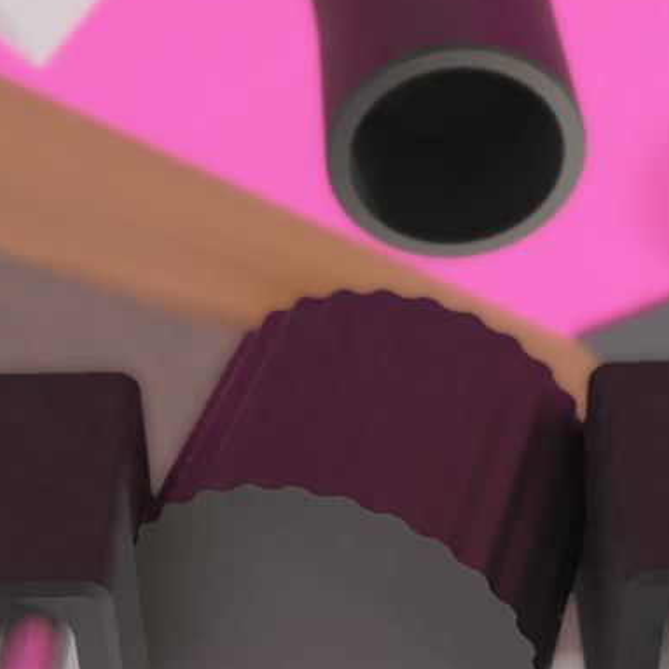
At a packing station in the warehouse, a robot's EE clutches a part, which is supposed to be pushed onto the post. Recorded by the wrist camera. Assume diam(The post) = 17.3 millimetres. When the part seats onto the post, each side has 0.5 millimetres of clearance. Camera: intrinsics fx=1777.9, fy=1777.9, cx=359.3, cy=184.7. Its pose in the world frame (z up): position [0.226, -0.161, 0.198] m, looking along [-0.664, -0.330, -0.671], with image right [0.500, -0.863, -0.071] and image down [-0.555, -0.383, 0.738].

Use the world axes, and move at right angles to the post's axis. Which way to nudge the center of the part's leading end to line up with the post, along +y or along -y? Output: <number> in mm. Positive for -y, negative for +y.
0.8
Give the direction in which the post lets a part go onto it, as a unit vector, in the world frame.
[-0.24, 0.00, -0.97]
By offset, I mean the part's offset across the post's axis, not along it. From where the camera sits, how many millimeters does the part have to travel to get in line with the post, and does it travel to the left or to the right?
5.4 mm, to the right
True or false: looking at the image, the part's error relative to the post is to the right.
False
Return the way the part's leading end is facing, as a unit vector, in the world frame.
[-0.06, -0.29, -0.96]
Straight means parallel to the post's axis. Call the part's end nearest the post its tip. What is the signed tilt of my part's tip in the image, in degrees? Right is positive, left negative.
19.4°
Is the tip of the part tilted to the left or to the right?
The tip is tilted to the right.
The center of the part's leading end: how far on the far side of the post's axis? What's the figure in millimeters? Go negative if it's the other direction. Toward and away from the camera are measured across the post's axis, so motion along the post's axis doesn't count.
5.7
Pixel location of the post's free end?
[456, 158]
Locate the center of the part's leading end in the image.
[405, 443]
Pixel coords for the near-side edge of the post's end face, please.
[444, 46]
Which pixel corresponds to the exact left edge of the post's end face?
[325, 175]
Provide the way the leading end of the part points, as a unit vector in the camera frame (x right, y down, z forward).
[0.29, -0.56, 0.78]
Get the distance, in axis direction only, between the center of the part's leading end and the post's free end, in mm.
19.5
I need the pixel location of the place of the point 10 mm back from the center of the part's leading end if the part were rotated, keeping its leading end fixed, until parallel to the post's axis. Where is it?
[418, 574]
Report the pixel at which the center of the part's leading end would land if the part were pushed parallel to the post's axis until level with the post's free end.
[384, 238]
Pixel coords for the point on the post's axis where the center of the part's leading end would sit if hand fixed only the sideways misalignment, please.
[489, 358]
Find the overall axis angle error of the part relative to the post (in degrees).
19.5
